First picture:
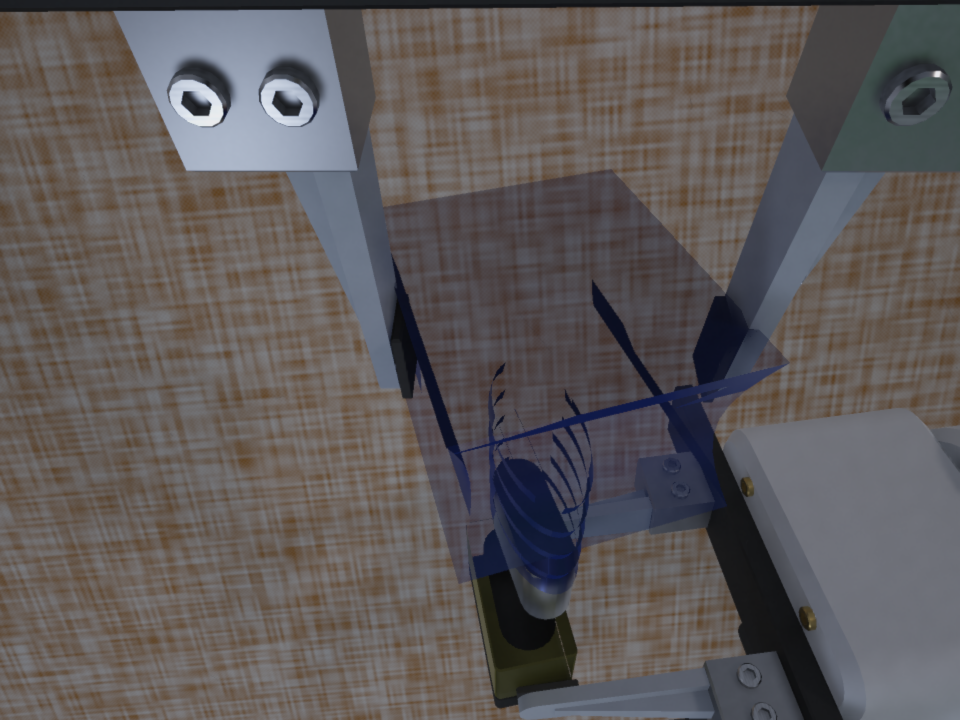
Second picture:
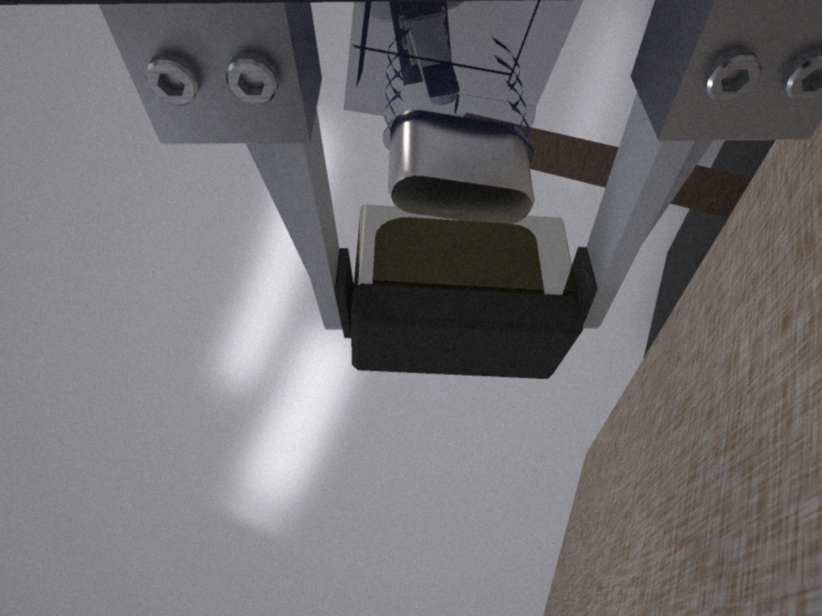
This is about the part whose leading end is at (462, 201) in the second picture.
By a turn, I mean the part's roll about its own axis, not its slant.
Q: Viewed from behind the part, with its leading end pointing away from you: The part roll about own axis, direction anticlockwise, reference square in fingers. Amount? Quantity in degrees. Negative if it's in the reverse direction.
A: 19
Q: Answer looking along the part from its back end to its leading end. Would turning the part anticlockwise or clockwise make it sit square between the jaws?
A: clockwise
